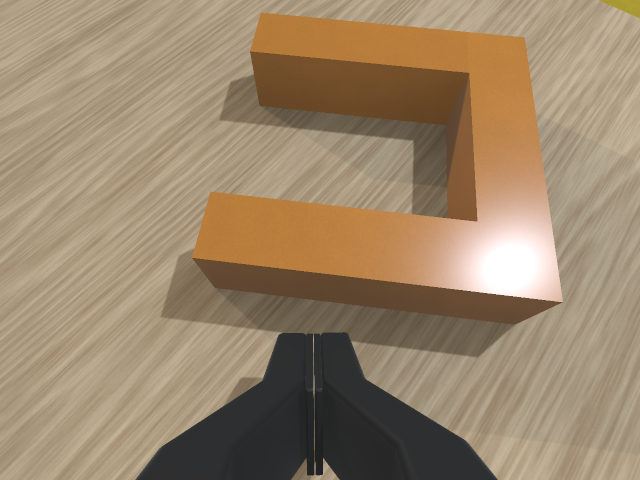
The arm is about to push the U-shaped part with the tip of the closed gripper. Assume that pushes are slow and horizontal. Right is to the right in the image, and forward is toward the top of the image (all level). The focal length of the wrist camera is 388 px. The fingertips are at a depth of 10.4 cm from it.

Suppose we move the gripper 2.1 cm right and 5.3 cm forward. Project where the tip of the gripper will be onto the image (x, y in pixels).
(379, 200)

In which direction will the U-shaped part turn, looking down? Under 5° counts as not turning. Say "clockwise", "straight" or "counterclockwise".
straight
